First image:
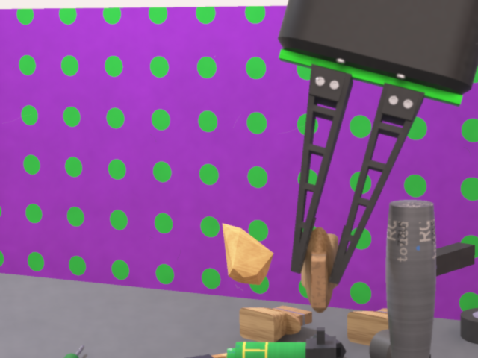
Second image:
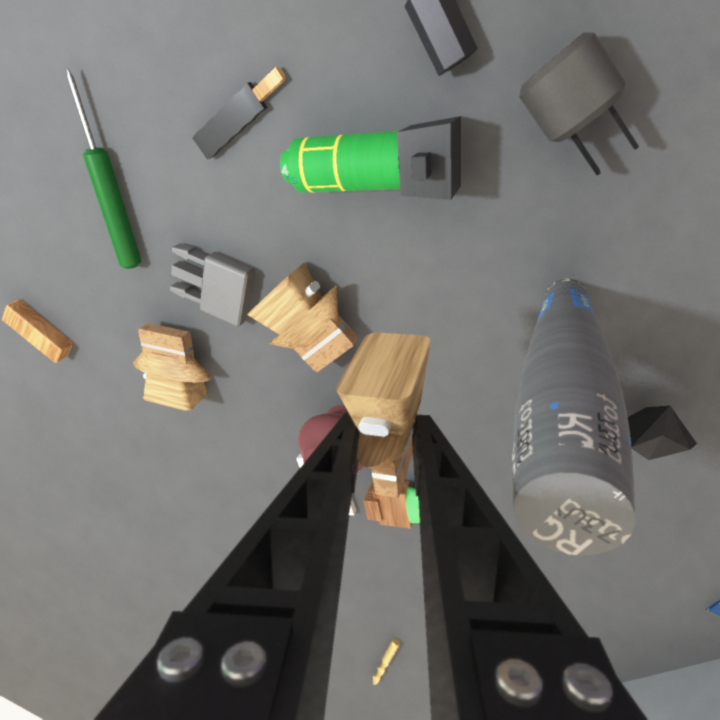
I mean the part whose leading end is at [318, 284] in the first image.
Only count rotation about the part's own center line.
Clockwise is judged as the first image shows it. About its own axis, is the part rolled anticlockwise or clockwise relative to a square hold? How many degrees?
anticlockwise, 14.3 degrees
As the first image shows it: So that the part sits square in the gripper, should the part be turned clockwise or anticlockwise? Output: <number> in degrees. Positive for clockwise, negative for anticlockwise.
14.3
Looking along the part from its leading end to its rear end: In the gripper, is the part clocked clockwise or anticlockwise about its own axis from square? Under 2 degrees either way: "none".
anticlockwise
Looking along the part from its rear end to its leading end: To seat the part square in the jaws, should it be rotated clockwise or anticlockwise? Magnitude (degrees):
anticlockwise, 14.3 degrees
